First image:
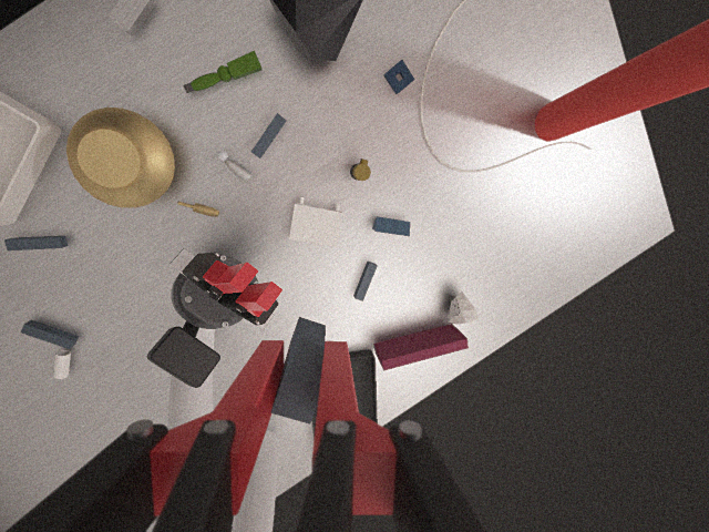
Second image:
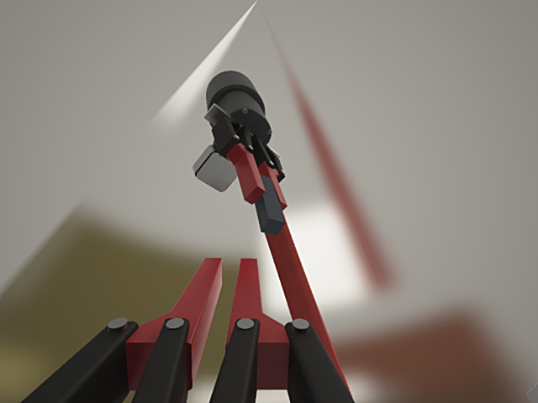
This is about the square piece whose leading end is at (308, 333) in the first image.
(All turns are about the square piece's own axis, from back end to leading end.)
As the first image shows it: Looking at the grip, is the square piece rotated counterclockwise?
No
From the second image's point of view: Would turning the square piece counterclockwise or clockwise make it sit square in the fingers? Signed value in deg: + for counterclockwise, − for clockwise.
-18
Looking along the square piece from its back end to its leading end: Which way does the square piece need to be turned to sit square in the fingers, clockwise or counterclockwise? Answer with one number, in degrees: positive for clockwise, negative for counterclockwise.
-18
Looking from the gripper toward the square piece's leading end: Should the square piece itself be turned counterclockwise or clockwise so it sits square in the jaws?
Counterclockwise
